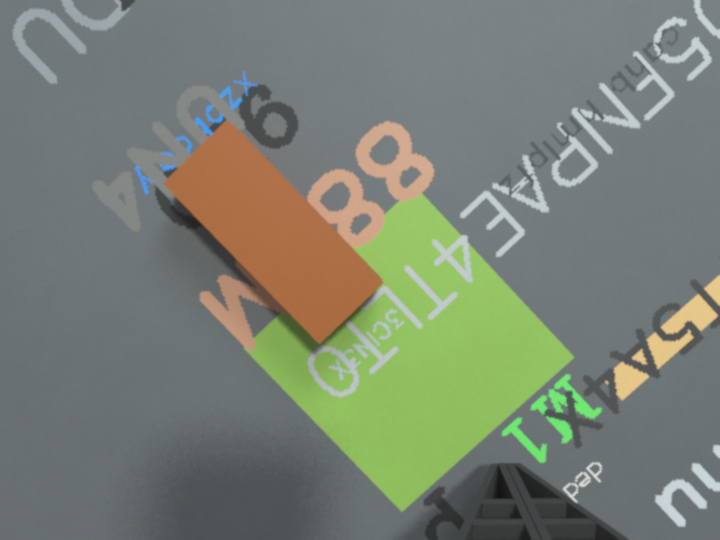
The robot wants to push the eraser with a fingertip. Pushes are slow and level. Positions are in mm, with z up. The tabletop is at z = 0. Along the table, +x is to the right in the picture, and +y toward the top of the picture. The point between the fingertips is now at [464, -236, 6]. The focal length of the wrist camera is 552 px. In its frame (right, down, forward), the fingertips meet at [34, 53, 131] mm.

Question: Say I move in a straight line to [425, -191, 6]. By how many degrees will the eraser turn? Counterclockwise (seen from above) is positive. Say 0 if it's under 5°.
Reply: 0

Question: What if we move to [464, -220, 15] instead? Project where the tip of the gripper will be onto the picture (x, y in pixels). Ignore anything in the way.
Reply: [515, 439]
